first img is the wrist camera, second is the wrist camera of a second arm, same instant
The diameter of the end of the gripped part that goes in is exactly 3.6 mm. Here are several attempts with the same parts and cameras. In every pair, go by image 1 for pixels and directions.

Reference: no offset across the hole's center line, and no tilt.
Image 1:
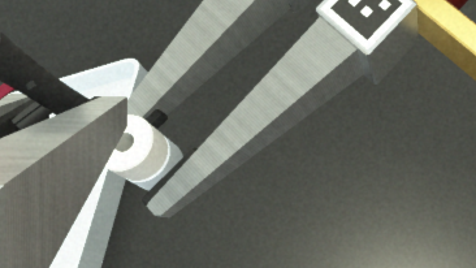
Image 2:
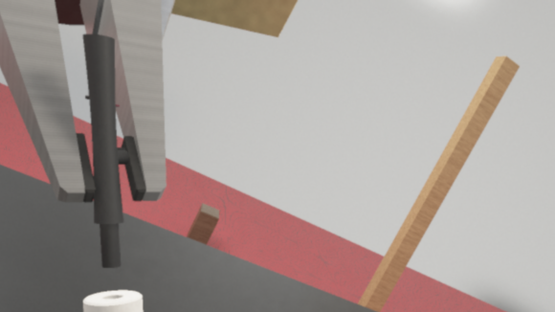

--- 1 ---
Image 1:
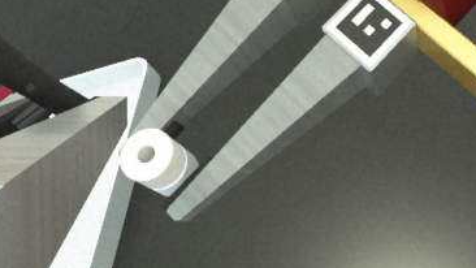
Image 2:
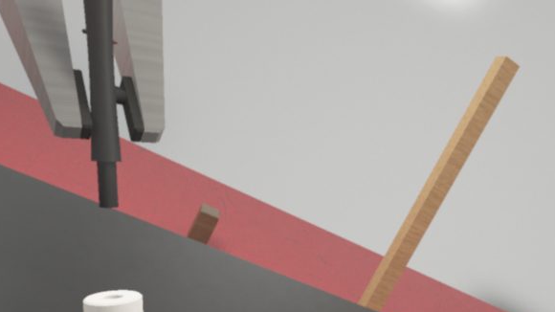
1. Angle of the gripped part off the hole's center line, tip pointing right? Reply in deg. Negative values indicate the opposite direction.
0
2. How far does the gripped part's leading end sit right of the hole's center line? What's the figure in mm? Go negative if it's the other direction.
-0.1
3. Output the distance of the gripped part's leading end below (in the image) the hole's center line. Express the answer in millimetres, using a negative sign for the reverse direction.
-0.1
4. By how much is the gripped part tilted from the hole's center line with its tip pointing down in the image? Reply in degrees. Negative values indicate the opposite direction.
0
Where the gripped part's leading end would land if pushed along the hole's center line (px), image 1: [145, 153]

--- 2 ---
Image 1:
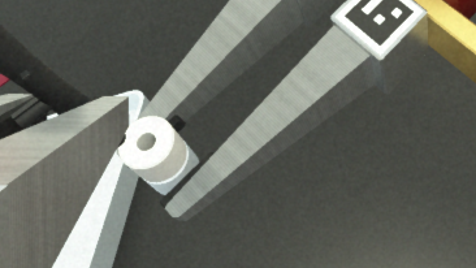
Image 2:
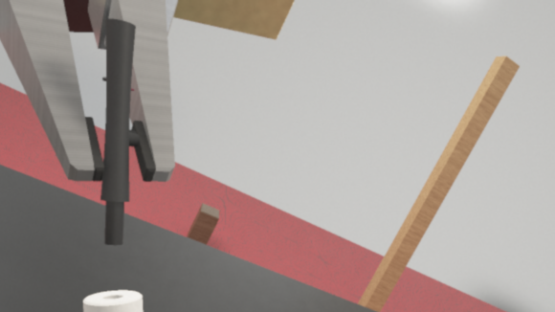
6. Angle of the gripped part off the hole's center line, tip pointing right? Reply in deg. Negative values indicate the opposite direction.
4
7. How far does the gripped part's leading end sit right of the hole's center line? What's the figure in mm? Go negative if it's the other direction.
-1.3
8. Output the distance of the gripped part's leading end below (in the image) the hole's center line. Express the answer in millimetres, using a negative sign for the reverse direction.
3.1
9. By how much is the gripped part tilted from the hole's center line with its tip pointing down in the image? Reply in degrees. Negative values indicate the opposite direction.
0
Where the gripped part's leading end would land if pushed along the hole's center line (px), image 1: [135, 156]

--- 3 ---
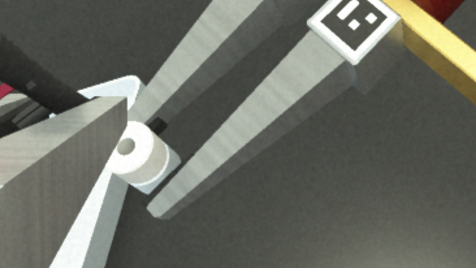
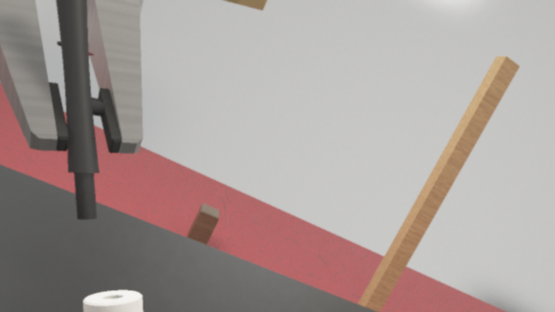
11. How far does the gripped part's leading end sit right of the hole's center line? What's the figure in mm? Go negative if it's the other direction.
3.6
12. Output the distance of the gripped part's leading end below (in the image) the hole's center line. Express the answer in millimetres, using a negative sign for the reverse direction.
2.0
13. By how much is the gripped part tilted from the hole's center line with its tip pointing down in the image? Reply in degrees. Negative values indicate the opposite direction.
-2
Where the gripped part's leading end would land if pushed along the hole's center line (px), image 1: [140, 156]
